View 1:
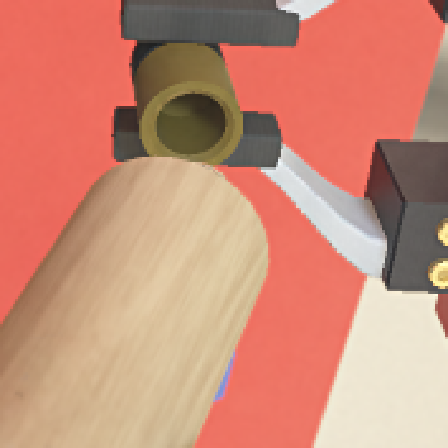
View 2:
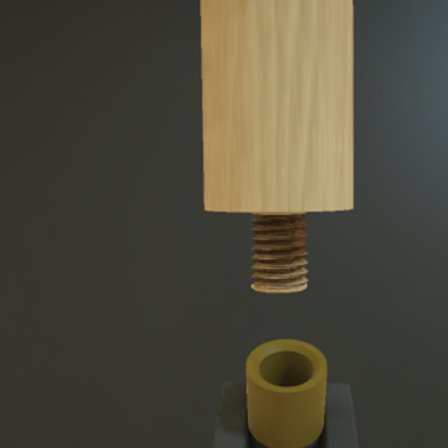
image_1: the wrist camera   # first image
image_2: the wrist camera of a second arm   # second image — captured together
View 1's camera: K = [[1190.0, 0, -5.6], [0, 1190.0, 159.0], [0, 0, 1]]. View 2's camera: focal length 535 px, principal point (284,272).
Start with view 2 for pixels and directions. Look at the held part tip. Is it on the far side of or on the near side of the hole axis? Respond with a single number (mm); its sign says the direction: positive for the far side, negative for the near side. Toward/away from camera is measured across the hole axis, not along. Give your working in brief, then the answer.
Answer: View 2: tip at (279,287), hole at (286,364)
View 1: tip at (198,191), hole at (191,127)
Let g be the gap along the axis, d the offset away from view 2's camera, and s the offset to the right in view 2
s ≈ -1.4 mm
In view 2 it looks 13.0 mm out along the axis: 0.76 g + 0.65 d + 0.01 s = 13.0
In view 1 it looks -1.2 mm across the axis (right is positive): -0.96 d + 0.29 s = -1.2
Solving: g = 16.4 mm, d = 0.8 mm
Answer: +0.8

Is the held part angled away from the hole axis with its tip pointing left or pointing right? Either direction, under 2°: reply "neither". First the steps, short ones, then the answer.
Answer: Tip at (279,287)
30 mm back along its center line: (277,108)
If it were straight, that would be at (280,112)
The difference has a component of 3.1 px left
At about 6.46 px/mm, that's 3.1 / 6.46 = 0.5 mm
Its rear end leans asin(0.5 / 30) = 1° that way, so its tip points right
Answer: neither

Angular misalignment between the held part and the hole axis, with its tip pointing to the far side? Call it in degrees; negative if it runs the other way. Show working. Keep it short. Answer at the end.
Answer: If it were straight, the held part would be seen about 58° from end-on
It's seen about 79° from end-on
Its rear end leans 79 - 58 = 21° to the far side, so its tip points to the near side
Answer: -21

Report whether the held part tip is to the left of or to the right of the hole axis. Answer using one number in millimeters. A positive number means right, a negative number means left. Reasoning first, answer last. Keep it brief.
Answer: Tip at (279,287), hole at (286,364)
Gap along the axis ≈ 16.4 mm
Pushed straight in, it lands at (279,361)
Its miss has a component of 7.2 px left
Scale that way ≈ 5.3 px/mm
Offset = 7.2 / 5.3 = 1.4 mm
Answer: -1.4
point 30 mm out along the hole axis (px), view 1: (218,237)
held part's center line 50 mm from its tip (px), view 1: (73,425)
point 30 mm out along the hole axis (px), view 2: (288,218)
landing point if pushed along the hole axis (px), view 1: (185,135)

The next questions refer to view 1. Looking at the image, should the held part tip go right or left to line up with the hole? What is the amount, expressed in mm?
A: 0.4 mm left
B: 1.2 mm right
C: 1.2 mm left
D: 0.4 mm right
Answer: B
